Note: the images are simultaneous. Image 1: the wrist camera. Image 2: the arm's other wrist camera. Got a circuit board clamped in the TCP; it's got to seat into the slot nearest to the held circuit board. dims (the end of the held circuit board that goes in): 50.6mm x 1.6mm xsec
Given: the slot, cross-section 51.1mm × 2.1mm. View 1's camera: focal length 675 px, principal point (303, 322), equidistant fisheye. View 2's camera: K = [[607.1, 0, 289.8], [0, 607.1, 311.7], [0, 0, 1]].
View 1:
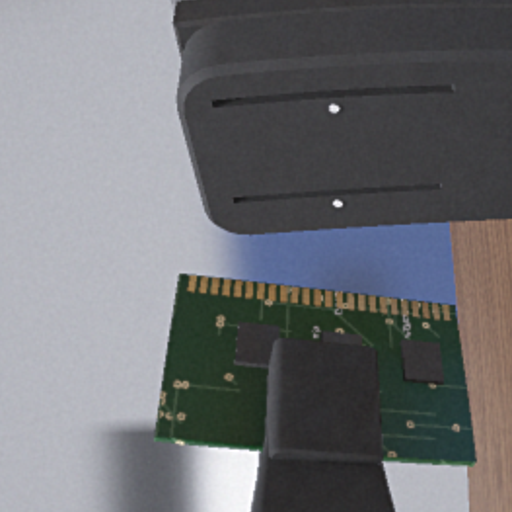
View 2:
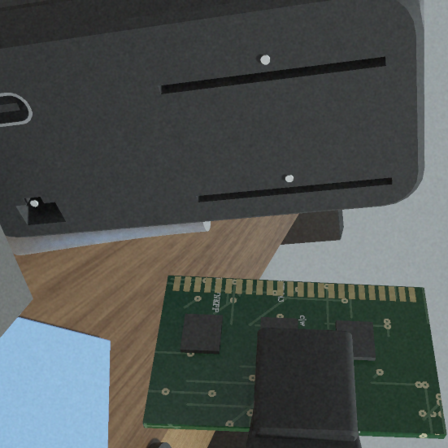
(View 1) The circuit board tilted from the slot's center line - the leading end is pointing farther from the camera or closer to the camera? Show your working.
If it were straight, the circuit board would be seen about 56° from end-on
It's seen about 51° from end-on
Its back end leans 56 - 51 = 5° closer to the camera, so its leading end points farther from the camera
Answer: Farther
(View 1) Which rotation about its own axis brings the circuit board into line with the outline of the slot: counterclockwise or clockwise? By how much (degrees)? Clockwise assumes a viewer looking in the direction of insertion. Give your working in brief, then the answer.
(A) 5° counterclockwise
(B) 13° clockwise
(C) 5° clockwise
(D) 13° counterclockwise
Across its leading end, its midline runs from (182, 275) to (450, 306)
Matched to the slot, that would run from (185, 296) to (457, 287)
So it's rolled about 13° clockwise
Answer: D
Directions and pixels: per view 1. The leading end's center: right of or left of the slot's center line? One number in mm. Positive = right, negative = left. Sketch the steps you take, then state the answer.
Leading end at (320, 291), slot at (333, 94)
Gap along the axis ≈ 43.1 mm
Pushed straight in, it lands at (309, 127)
Its miss has a component of 27.0 px left
Scale that way ≈ 4.69 px/mm
Offset = 27.0 / 4.69 = 5.8 mm
Answer: -5.8
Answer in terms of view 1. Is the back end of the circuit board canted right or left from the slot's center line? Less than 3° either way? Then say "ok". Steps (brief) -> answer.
Leading end at (320, 291)
10 mm back along its center line: (320, 336)
If it were straight, that would be at (323, 339)
The difference has a component of 2.5 px left
At about 5.86 px/mm, that's 2.5 / 5.86 = 0.4 mm
Its back end leans asin(0.4 / 10) = 2° that way, so its leading end points right
Answer: ok
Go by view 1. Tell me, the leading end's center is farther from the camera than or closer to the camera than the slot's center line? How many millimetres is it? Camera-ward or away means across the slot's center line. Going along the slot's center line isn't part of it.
Farther, 8.9 mm
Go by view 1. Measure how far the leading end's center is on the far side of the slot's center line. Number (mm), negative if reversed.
8.9
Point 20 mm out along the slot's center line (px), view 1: (341, 161)
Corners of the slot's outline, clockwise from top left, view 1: (212, 100), (454, 84), (453, 92), (213, 107)
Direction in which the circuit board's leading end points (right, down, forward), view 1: [0.01, -0.80, 0.60]
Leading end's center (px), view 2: (296, 283)
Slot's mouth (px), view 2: (291, 190)
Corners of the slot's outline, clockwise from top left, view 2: (196, 196), (391, 177), (391, 184), (198, 202)
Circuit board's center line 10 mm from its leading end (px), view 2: (296, 324)
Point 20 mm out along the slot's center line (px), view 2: (285, 241)
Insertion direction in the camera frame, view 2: [0.07, -0.74, 0.67]
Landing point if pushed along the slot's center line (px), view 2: (308, 158)
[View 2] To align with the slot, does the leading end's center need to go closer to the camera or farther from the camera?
Farther
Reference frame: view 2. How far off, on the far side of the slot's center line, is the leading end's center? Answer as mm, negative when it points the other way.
-10.0
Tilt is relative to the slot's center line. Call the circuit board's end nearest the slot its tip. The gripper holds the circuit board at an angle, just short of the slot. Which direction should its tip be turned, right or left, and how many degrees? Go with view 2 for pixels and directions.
Right, 4 degrees
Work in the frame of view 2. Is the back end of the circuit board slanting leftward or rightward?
It slants rightward.
